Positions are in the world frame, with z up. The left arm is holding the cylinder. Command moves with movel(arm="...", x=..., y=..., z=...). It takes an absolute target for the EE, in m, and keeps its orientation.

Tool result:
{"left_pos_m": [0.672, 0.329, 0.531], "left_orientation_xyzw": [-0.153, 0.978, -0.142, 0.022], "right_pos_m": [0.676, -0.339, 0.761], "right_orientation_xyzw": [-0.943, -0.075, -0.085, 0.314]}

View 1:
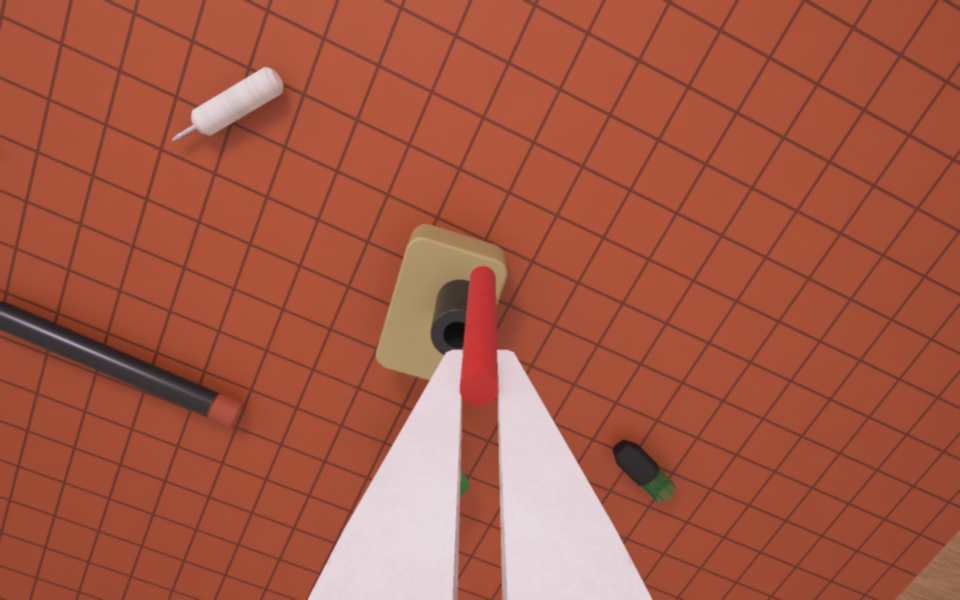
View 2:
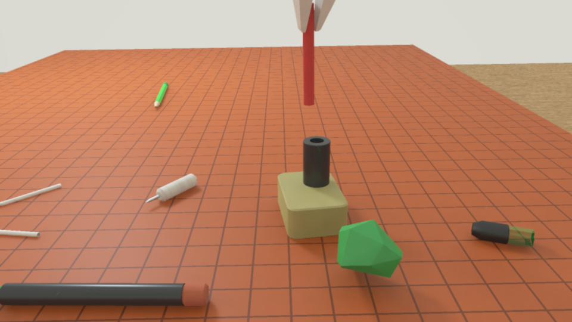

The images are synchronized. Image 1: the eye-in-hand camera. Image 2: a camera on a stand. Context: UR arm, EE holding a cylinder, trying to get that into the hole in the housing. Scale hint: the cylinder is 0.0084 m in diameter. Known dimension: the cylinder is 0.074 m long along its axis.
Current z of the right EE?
0.761 m
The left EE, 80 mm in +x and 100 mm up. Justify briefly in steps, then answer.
Now at [0.672, 0.329, 0.531]
Move by [0.080, 0.000, 0.100]
x: 0.672 + 0.080 = 0.752
y: 0.329 + 0.000 = 0.329
z: 0.531 + 0.100 = 0.631
Final answer: movel(arm="left", x=0.752, y=0.329, z=0.631)
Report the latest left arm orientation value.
[-0.153, 0.978, -0.142, 0.022]
